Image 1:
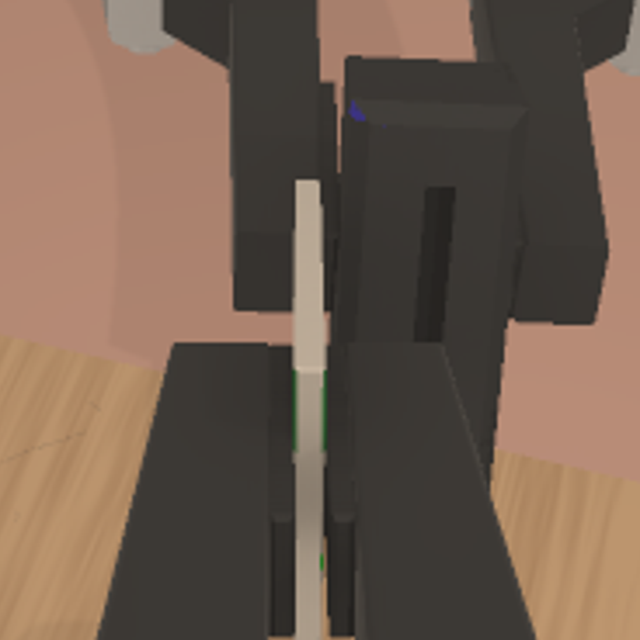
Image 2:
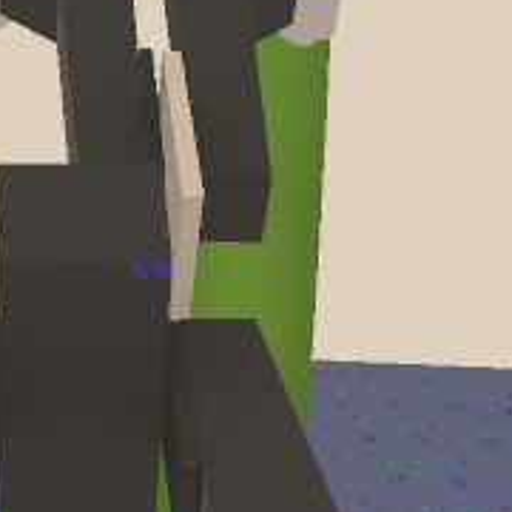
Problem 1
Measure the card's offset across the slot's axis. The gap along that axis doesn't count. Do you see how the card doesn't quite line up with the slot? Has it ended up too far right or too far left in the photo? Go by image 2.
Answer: It's ended up too far right.

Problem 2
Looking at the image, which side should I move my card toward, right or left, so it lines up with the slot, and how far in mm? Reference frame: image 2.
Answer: Left, 11 mm

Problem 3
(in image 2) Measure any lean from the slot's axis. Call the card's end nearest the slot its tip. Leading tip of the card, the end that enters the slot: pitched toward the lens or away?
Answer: Toward the lens

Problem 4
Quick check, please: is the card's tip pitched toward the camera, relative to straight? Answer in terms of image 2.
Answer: Yes
